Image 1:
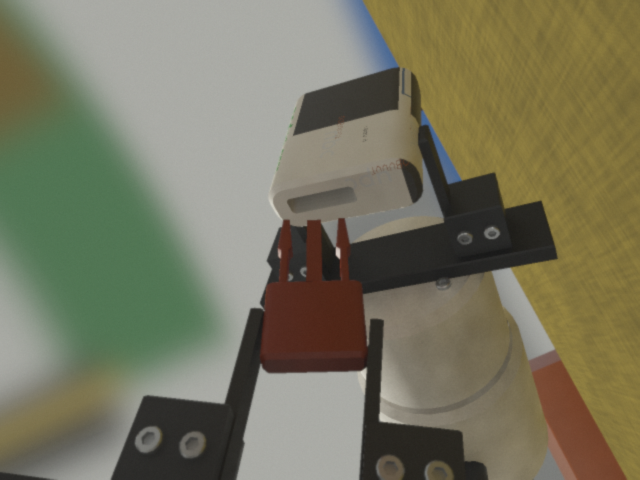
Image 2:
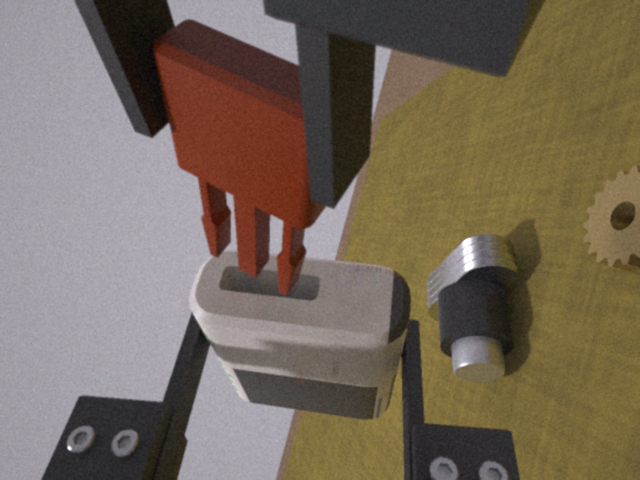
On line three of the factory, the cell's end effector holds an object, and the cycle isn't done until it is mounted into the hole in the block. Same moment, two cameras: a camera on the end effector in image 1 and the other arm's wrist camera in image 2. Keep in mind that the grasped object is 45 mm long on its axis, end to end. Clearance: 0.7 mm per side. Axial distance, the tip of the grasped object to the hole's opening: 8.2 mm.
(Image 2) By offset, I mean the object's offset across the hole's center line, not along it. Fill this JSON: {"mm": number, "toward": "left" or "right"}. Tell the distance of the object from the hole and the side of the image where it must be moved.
{"mm": 2.0, "toward": "right"}
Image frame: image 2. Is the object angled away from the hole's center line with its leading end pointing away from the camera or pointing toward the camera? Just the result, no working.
Away
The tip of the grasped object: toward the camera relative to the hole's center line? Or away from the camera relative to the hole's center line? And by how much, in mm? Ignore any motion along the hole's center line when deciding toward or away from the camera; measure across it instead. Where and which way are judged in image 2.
0.5 mm toward
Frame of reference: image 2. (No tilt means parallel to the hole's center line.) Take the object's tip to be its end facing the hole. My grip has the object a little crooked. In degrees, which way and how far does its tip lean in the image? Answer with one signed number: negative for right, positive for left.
7°
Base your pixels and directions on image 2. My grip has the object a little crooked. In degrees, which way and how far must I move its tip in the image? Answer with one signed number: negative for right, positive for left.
-7°
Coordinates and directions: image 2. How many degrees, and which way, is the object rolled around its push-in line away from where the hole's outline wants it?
20° clockwise.
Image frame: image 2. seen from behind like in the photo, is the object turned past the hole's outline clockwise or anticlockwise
clockwise
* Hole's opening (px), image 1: (321, 200)
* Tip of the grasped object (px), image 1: (314, 224)
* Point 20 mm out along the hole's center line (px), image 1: (311, 252)
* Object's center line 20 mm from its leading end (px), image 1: (314, 278)
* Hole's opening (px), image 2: (269, 282)
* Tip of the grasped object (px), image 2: (254, 265)
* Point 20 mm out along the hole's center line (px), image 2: (254, 222)
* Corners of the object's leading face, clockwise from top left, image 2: (223, 236), (299, 277), (287, 296), (209, 253)
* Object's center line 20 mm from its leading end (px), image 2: (252, 198)
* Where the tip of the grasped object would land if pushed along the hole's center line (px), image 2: (260, 287)
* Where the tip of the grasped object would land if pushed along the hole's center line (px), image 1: (318, 204)
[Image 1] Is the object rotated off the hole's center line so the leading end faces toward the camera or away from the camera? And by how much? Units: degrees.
4 degrees away
